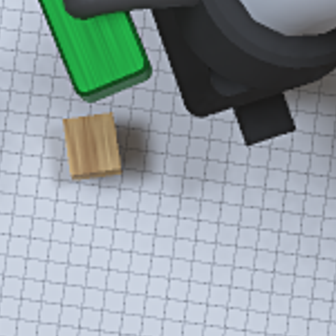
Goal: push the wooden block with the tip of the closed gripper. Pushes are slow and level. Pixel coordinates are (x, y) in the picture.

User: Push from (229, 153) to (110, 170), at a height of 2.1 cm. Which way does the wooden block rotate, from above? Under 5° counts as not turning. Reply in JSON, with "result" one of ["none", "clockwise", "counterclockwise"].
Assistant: {"result": "clockwise"}
